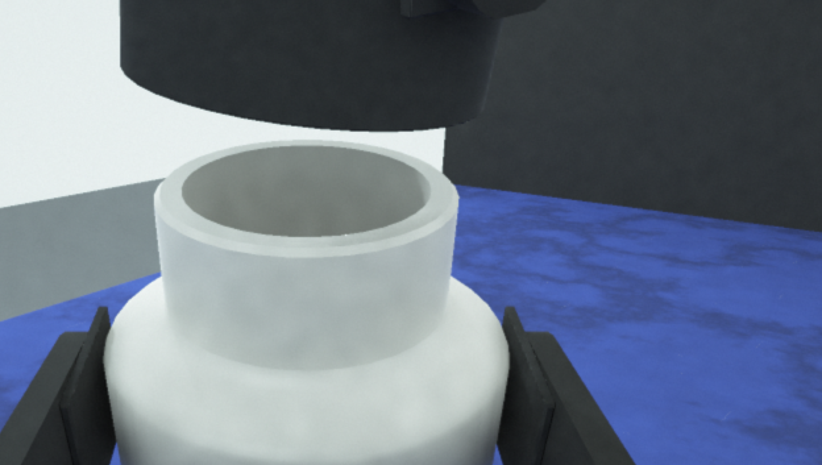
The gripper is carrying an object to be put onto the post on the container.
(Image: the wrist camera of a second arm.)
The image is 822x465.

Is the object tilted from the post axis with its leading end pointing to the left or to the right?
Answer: Left

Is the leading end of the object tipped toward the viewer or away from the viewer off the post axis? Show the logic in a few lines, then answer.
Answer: If it were straight, the object would be seen about 76° from end-on
It's seen about 78° from end-on
Its back end leans 78 - 76 = 2° away from the viewer, so its leading end points toward the viewer
=> Toward
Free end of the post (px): (306, 184)
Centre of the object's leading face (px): (303, 80)
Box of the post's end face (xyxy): [159, 139, 452, 247]
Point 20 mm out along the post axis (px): (306, 36)
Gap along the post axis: 14.5 mm
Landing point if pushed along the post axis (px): (304, 184)
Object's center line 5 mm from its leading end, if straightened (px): (303, 40)
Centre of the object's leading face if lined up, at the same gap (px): (306, 80)
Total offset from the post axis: 0.3 mm
